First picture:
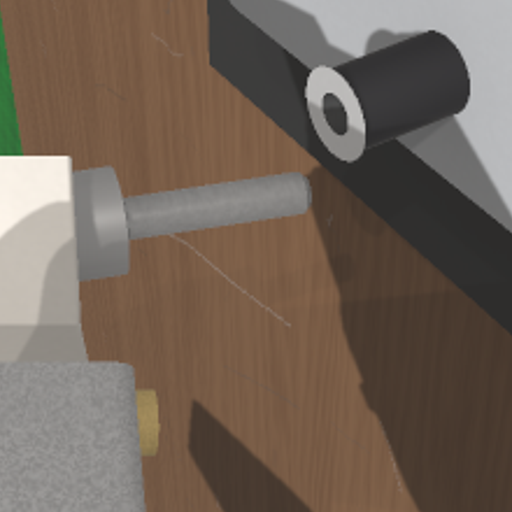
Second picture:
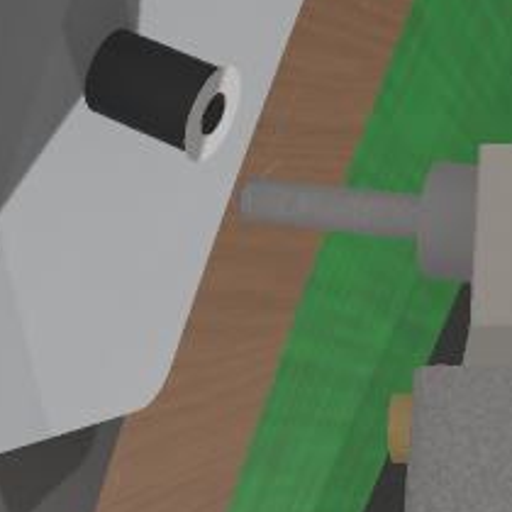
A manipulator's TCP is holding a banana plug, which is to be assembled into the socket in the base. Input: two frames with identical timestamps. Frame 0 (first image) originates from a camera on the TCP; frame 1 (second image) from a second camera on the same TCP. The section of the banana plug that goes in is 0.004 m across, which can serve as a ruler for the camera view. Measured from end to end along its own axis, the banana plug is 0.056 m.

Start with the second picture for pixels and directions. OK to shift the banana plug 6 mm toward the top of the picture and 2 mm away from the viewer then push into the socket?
Not yet. Swing the banana plug's back end 16.0 deg toward the bottom of the picture, pivoting on its tip. Then make that move, and push it straight in.
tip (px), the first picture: (306, 191)
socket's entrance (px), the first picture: (335, 114)
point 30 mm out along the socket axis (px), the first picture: (56, 223)
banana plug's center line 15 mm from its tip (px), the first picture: (149, 215)
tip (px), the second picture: (242, 198)
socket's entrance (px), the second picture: (213, 113)
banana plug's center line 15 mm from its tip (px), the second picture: (399, 215)
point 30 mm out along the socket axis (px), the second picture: (498, 234)
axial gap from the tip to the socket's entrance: 7 mm
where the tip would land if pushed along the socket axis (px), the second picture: (180, 170)
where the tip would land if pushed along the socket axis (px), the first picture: (369, 166)

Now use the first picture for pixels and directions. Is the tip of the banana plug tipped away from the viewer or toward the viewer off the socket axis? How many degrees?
9.5 deg toward

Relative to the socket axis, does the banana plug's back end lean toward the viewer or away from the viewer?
away

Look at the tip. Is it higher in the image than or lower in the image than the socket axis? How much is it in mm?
6 mm lower

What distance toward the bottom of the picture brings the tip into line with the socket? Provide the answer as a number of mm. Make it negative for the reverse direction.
-6
